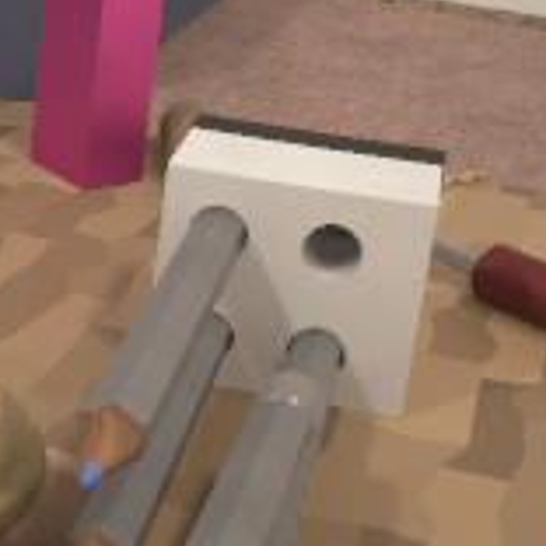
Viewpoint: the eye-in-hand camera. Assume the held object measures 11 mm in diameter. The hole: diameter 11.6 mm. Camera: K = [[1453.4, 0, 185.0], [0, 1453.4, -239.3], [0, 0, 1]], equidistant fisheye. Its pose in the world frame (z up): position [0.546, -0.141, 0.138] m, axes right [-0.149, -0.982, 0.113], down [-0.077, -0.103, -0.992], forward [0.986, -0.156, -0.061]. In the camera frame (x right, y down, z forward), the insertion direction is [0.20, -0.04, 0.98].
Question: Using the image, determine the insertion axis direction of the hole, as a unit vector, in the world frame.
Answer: [0.94, -0.34, 0.00]

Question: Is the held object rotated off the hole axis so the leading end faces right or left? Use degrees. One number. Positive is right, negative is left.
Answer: 2

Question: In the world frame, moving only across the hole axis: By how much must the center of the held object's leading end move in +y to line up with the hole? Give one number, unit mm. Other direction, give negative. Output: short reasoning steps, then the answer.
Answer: Move right ≈ -0.4 mm, along [-0.34, -0.93, -0.11]
Move away from the camera ≈ -10.6 mm, along [0.04, 0.11, -0.99]
y: -0.4 × -0.93 + -10.6 × 0.11 = -0.8 mm
=> -0.8

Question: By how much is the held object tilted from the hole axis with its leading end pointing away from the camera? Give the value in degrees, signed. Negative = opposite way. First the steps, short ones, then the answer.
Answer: If it were straight, the held object would be seen about 28° from end-on
It's seen about 25° from end-on
Its back end leans 28 - 25 = 3° towards the camera, so its leading end points away from the camera
=> 3

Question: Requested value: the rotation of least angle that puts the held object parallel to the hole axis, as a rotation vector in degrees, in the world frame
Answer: [-1, -3, 2]

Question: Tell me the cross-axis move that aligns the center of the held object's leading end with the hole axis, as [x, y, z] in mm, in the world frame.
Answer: [-0.3, -0.8, 10.6]

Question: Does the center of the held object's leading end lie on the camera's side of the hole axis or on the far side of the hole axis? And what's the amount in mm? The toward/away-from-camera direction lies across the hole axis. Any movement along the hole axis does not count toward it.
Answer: Far side, 10.6 mm

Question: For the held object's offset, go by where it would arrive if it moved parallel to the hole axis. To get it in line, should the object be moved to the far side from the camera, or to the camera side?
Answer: To the camera side, 10.6 mm.

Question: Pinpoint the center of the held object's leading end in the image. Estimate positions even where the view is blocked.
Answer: (291, 398)

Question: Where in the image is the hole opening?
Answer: (332, 252)

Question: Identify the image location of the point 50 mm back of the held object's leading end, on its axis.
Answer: (232, 539)

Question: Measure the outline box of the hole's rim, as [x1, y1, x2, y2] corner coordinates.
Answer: [301, 224, 362, 280]

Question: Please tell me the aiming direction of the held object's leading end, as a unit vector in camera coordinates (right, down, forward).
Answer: [0.22, 0.03, 0.97]

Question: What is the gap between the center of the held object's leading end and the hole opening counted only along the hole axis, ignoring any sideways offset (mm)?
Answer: 41.6 mm

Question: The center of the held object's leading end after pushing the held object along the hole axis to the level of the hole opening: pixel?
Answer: (320, 301)

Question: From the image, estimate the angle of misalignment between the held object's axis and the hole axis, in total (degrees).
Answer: 4°
